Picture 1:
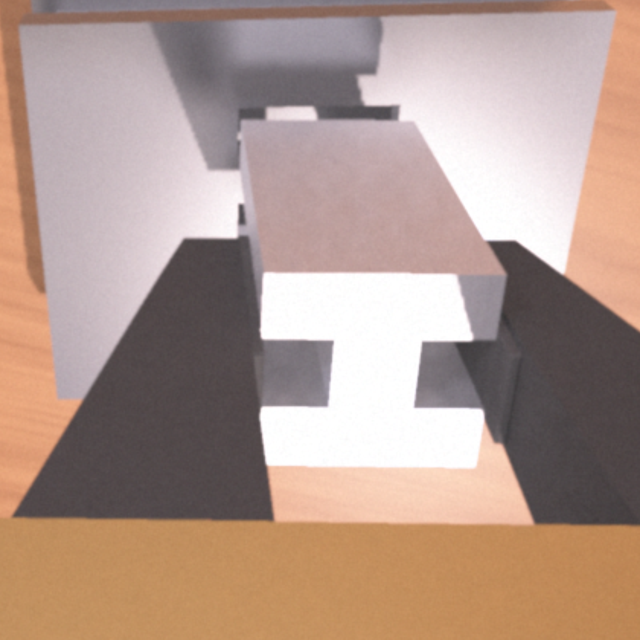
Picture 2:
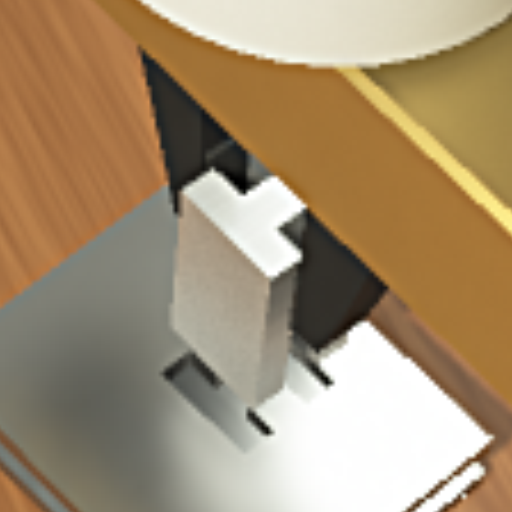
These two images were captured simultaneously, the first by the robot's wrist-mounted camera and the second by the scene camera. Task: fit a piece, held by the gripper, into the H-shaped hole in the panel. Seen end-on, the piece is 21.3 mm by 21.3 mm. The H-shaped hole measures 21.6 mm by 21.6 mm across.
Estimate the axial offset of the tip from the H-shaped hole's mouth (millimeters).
11 mm

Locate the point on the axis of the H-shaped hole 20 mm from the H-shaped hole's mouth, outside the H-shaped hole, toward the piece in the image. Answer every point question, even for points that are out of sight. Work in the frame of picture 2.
(251, 317)

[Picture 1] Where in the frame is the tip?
(321, 198)

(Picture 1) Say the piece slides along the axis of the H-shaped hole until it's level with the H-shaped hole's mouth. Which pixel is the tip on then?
(312, 161)

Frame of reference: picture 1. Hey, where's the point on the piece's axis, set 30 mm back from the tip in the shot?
(359, 323)

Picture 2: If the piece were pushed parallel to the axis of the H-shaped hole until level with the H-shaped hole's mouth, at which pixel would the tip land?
(257, 367)

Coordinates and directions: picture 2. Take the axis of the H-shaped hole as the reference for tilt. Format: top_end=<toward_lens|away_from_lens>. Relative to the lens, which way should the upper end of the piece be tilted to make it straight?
top_end=toward_lens

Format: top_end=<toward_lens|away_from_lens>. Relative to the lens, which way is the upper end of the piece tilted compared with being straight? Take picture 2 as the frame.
top_end=away_from_lens

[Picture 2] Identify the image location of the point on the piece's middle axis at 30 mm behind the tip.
(272, 232)

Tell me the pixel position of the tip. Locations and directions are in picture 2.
(258, 335)

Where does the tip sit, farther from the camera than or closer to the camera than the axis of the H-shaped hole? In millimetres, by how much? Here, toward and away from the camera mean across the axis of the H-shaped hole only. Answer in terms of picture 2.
Farther, 2 mm

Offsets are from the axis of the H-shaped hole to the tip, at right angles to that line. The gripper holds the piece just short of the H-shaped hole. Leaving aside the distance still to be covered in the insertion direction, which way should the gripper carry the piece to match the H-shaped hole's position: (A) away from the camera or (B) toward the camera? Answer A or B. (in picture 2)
B

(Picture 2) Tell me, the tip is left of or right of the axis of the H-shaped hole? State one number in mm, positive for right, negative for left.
+1

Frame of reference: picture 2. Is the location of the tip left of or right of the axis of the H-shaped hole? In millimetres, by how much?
Right, 1 mm

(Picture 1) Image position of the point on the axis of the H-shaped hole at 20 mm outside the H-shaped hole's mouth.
(335, 254)

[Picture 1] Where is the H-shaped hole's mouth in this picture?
(315, 178)

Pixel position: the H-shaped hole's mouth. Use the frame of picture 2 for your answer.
(248, 377)

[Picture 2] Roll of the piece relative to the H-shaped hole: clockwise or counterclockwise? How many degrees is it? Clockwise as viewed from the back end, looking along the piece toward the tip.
Clockwise, 1.3°

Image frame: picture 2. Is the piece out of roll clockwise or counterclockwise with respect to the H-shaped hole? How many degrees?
Clockwise, 1.3°

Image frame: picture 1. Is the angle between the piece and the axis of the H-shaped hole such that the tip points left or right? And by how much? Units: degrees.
Left, 0.9°
